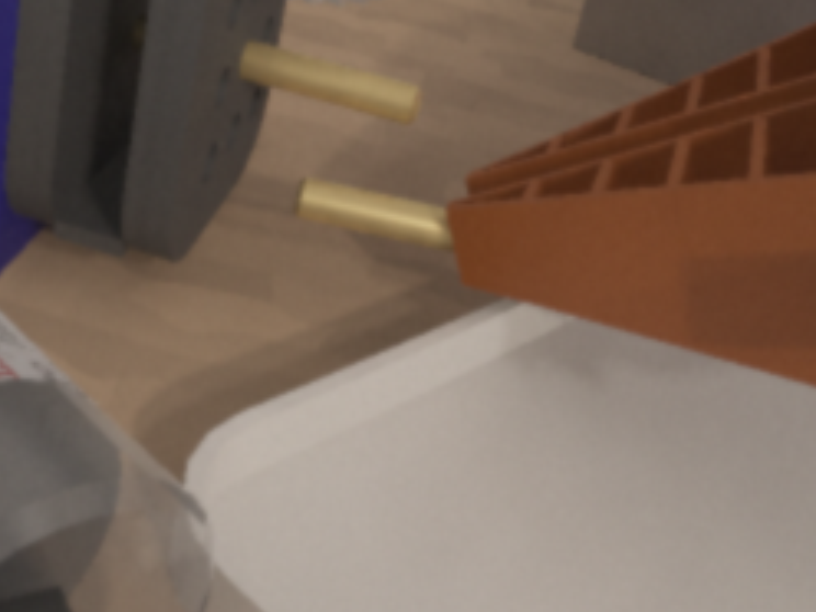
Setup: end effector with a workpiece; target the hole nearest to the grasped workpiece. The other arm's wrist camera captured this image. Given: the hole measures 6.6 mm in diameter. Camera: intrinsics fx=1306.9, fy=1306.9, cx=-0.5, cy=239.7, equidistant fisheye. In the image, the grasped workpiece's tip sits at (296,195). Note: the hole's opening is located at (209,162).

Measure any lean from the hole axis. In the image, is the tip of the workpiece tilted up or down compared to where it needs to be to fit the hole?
down
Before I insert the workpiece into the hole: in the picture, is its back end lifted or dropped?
Lifted
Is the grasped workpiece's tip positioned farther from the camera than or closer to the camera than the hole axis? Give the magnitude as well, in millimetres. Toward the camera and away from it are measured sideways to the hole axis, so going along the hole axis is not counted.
Can't tell exactly from this view: probably between 9 mm closer and 2 mm farther. I'd look again from closer, or from another side.
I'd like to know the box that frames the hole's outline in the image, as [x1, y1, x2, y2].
[202, 142, 216, 182]
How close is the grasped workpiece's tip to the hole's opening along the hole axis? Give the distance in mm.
14 mm
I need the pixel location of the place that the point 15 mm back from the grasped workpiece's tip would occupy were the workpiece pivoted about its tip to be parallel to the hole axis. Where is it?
(388,223)
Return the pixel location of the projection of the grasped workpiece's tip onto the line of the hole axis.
(297,188)
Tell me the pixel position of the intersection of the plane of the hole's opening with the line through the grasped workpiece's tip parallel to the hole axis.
(208,170)
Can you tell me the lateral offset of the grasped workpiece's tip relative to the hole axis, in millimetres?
1
